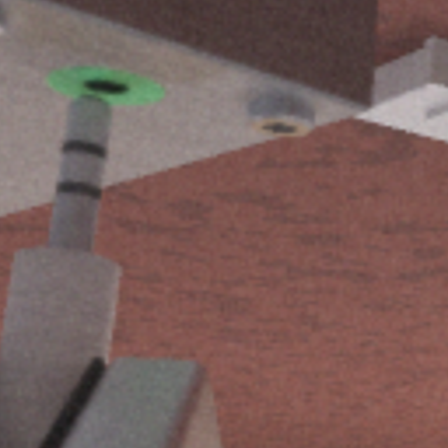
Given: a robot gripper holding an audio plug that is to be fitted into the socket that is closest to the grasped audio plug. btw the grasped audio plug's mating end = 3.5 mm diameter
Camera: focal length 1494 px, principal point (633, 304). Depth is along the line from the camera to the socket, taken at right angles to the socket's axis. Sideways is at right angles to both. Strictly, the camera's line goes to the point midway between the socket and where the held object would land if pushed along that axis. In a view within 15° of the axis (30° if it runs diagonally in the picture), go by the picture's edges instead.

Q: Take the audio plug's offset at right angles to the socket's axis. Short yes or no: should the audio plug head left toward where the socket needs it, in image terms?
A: No

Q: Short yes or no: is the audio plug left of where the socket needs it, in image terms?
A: Yes

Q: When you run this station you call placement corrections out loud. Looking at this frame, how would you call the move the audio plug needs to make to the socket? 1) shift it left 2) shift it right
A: 2

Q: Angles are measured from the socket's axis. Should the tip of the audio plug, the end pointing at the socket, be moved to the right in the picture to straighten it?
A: No

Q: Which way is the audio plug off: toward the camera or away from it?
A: Away from the camera, 1.5 mm.

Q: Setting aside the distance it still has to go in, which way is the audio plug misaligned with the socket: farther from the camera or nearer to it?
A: Farther
